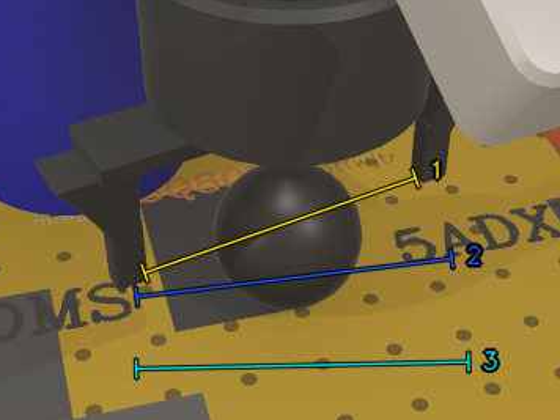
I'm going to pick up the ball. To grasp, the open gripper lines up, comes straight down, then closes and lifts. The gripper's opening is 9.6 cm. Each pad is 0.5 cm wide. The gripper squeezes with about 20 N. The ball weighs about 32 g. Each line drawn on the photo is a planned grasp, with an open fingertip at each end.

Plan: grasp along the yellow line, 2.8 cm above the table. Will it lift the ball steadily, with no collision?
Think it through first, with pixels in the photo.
Open fingertips: [144, 272] and [415, 178]
Way in: clear.
The fingers overlap it by 1.9 cm from their tips.
Width at the pads: 4.5 cm
Once gripped, the pads press on it about 10° from head-on.
Weight: about 32 g
Center of mass: [287, 234], 0.0 cm horizontally from the middle of where it's gripped
The pads can hold that.
Answer: Yes.
